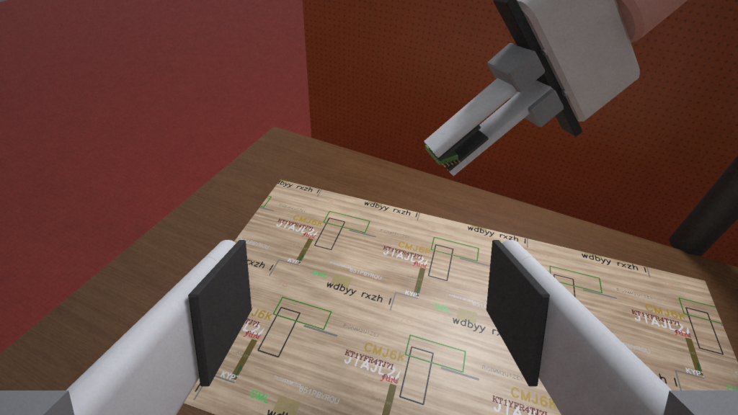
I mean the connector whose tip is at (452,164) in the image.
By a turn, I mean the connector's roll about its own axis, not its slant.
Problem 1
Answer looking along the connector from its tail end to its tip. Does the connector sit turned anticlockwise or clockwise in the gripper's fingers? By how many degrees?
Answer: 27° anticlockwise
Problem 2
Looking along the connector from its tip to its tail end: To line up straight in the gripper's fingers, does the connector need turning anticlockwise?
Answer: yes
